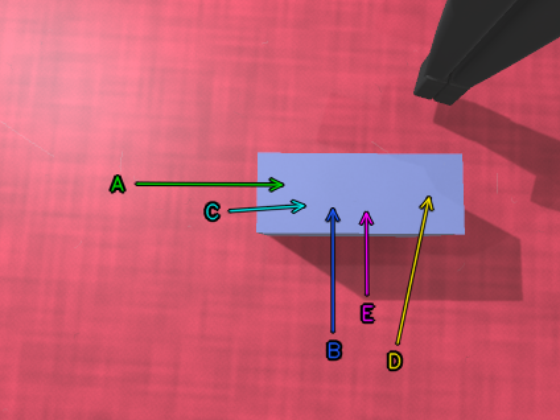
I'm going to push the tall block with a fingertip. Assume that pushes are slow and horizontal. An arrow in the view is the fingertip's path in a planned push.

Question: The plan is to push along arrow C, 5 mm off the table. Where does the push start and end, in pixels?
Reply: From [229, 210] to [303, 205]

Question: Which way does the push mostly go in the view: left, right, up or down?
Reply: right

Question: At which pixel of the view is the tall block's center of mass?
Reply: [348, 202]

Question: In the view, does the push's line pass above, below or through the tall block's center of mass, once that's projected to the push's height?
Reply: Through it

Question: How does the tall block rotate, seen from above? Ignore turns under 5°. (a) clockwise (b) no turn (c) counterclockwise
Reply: b
